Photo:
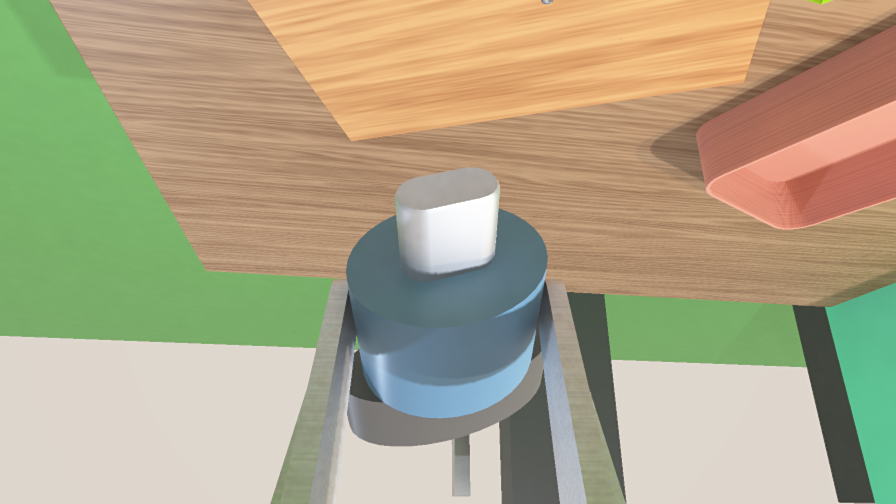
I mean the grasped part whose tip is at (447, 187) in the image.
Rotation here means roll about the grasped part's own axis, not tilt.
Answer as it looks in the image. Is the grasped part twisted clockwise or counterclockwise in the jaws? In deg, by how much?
18 degrees counterclockwise
